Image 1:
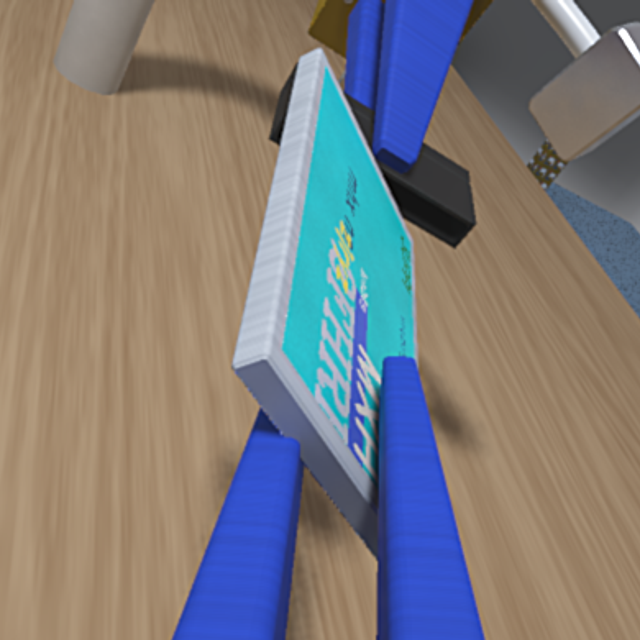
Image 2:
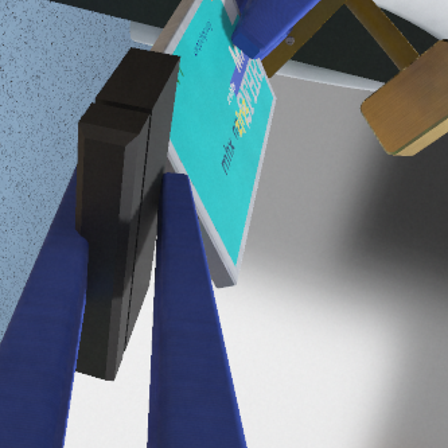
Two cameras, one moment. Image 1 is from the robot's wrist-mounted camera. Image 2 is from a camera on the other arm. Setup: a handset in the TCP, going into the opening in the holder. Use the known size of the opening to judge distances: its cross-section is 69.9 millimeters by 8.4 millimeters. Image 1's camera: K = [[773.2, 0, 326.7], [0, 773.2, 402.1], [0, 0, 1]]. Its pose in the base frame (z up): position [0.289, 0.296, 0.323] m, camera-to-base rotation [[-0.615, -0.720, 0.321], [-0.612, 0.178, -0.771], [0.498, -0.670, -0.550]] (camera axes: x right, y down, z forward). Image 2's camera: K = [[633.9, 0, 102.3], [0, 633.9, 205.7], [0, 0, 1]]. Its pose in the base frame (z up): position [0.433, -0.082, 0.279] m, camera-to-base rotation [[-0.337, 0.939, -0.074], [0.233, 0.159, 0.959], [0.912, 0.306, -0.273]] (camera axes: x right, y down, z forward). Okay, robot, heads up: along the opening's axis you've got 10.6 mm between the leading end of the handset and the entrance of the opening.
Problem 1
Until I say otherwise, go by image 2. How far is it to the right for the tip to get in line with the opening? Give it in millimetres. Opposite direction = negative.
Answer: -12
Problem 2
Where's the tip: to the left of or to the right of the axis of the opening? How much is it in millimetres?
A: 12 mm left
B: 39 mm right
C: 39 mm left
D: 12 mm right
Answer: D
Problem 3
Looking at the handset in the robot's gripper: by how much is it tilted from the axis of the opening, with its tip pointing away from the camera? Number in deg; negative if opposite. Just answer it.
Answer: 0
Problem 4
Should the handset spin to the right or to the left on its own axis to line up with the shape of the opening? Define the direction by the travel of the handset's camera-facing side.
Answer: Right
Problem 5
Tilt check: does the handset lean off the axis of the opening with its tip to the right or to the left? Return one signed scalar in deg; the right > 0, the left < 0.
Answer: 0
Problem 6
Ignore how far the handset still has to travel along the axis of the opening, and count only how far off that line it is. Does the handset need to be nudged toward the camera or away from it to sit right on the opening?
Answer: Toward it
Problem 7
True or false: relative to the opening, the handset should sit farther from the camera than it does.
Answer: False
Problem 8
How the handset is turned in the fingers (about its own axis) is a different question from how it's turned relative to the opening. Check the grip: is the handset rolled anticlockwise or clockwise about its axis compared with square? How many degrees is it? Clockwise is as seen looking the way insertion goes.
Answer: 28 degrees anticlockwise
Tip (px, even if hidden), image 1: (361, 157)
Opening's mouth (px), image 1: (376, 183)
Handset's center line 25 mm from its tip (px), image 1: (358, 200)
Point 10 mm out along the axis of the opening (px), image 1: (375, 199)
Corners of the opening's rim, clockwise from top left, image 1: (288, 116), (469, 226), (454, 244), (275, 138)
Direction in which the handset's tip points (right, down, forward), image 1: [0.06, -0.70, 0.71]
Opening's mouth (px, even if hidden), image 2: (141, 180)
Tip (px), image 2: (180, 200)
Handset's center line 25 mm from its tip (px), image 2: (196, 156)
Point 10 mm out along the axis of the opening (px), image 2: (151, 160)
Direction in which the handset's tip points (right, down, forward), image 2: [-0.30, 0.57, -0.76]
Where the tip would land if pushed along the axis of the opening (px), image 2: (172, 222)
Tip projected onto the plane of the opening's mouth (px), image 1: (362, 141)
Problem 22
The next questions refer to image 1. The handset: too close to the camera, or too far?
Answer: Too close
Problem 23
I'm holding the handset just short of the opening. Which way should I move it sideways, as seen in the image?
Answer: Right.
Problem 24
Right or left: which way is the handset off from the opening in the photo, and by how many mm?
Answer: Left, 5 mm
